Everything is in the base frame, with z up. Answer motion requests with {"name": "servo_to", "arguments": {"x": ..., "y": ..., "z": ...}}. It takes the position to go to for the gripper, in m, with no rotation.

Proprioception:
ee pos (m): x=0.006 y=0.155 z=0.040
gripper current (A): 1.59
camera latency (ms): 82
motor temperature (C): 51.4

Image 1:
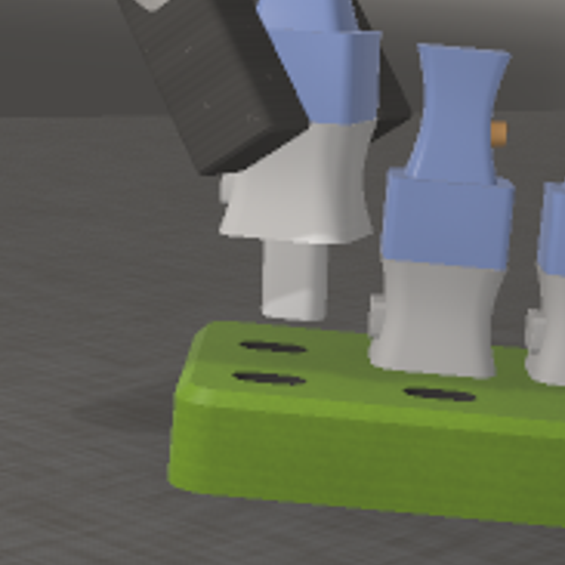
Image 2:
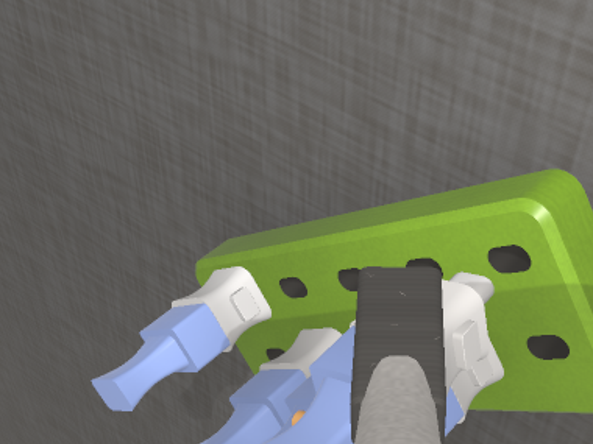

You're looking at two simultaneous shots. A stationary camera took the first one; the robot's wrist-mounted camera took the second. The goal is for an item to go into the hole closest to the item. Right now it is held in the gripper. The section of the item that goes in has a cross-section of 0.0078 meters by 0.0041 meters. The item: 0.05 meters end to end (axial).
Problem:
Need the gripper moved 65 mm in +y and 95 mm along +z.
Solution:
{"name": "servo_to", "arguments": {"x": 0.006, "y": 0.220, "z": 0.135}}
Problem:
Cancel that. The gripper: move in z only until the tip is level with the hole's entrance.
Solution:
{"name": "servo_to", "arguments": {"x": 0.006, "y": 0.155, "z": 0.032}}
